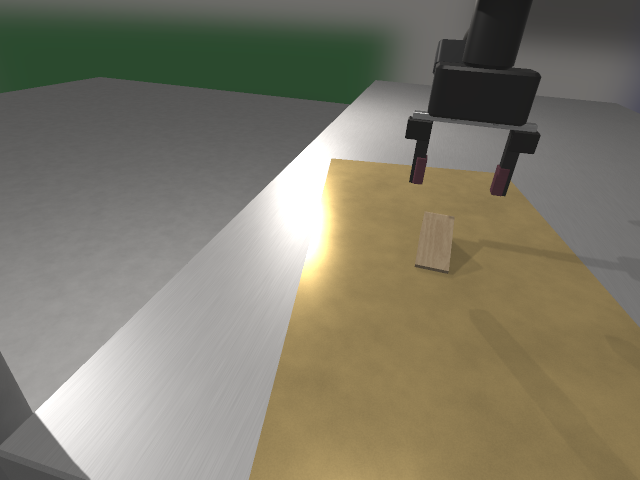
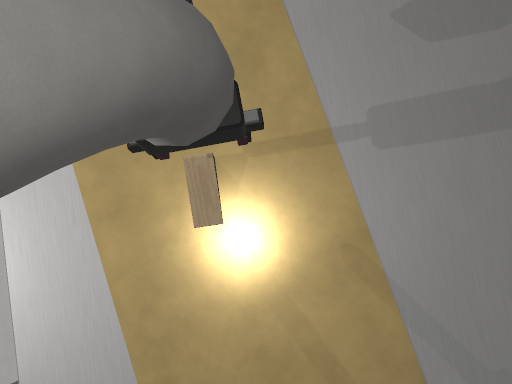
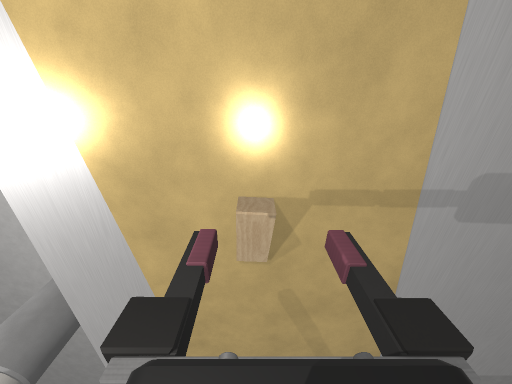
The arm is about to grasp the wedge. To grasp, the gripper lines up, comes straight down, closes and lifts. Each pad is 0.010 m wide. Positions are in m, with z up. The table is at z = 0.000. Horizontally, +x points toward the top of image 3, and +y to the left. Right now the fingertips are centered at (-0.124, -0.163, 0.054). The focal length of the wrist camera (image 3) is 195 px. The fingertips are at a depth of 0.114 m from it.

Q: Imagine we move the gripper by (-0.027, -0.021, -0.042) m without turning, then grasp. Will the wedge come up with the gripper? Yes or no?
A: No

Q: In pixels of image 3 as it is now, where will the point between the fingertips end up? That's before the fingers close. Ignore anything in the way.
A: (291, 231)

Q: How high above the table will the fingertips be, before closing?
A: 0.012 m

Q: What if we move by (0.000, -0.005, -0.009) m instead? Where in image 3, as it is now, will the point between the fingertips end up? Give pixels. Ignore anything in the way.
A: (278, 228)
